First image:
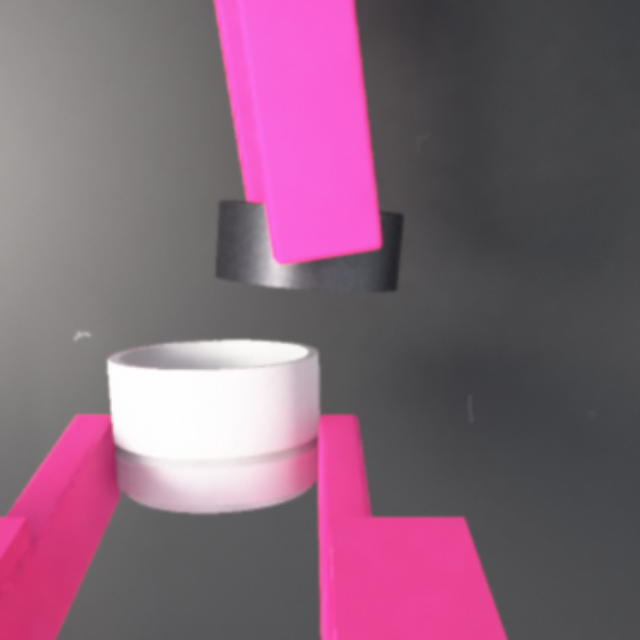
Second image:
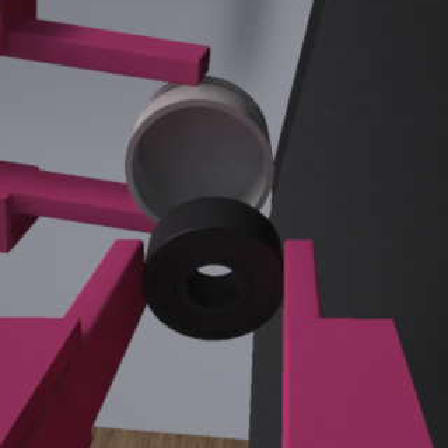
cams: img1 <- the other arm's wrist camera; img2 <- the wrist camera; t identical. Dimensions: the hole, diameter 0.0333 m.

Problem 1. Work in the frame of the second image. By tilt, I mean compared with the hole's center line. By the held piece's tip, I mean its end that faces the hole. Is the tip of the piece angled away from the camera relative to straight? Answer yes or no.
no

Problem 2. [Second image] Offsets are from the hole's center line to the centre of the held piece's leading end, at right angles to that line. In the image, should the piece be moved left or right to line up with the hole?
Left

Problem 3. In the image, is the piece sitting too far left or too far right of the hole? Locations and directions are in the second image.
Right

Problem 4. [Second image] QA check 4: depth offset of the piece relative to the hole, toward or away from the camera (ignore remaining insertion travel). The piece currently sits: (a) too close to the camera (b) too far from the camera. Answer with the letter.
b

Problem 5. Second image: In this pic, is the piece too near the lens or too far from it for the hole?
Too far

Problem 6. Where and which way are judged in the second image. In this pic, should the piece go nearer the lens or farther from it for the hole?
Nearer
